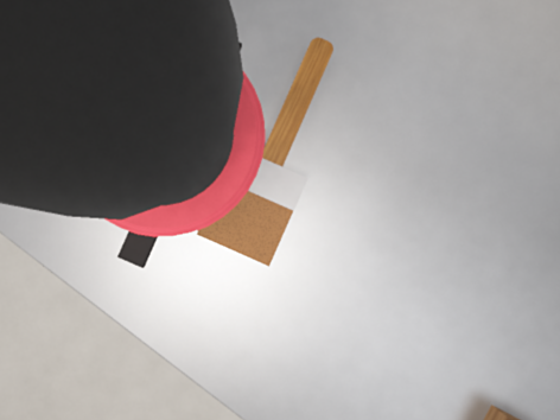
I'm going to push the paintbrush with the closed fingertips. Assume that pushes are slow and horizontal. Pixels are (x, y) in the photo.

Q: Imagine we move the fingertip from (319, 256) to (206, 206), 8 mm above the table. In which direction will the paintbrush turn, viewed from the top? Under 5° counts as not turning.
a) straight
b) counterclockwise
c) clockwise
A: c

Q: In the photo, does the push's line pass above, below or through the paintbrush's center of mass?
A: Below it

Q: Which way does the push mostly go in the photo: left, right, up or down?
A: left
